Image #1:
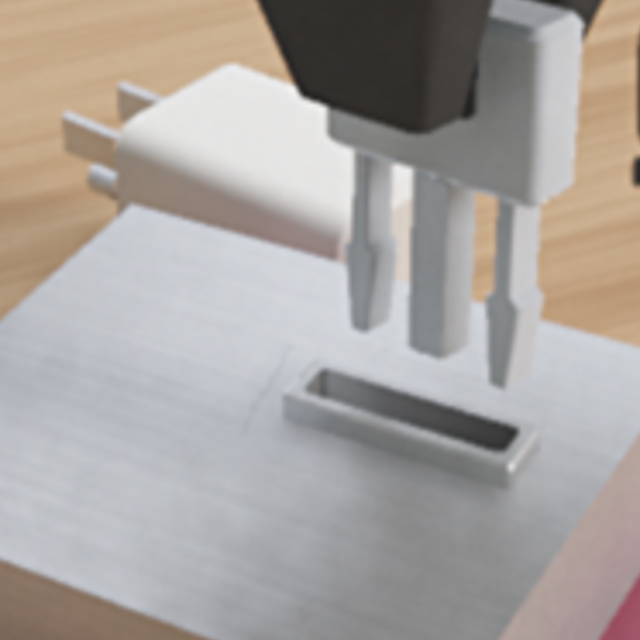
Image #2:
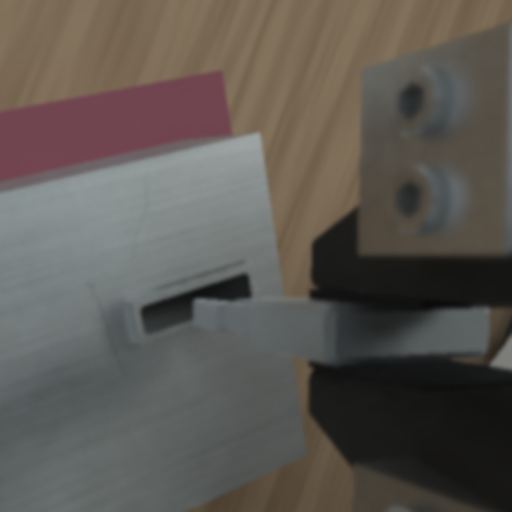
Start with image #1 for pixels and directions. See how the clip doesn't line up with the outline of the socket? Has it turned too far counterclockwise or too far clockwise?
clockwise
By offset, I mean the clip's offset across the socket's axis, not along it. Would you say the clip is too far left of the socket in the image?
No
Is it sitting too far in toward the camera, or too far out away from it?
Too far in toward the camera
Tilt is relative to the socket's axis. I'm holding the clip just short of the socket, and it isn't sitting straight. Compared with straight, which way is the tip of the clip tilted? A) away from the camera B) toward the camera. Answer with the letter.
B
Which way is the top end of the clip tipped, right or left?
It's tipped left.
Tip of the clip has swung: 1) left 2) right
2
